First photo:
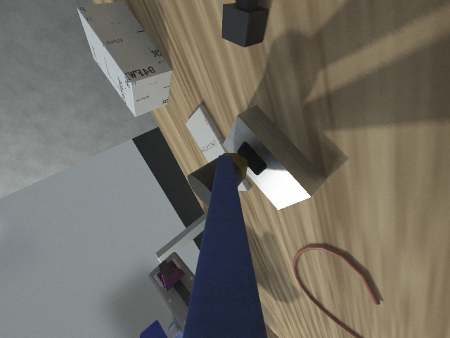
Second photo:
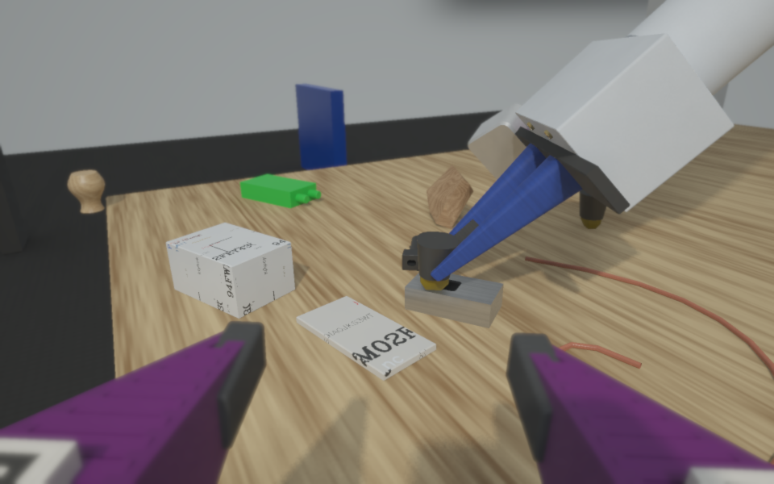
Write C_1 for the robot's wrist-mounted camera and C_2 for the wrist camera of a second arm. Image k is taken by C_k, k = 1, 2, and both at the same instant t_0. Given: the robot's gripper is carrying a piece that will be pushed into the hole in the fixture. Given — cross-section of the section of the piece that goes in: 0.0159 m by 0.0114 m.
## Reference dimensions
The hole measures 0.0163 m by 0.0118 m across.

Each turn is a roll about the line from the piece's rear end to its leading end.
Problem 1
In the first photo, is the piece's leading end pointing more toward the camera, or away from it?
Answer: away

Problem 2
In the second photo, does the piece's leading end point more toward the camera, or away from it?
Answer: away
